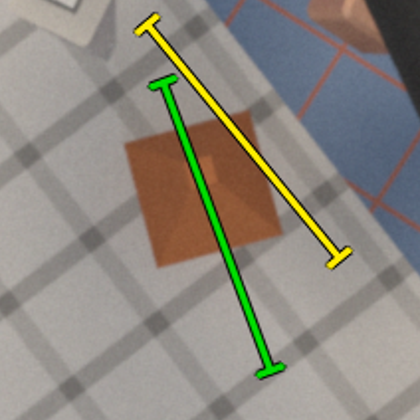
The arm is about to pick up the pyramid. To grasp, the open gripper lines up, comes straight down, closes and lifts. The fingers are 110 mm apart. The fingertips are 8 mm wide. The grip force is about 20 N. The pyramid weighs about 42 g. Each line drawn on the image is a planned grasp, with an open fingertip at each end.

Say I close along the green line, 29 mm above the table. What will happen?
It's held firmly, and lifts cleanly.
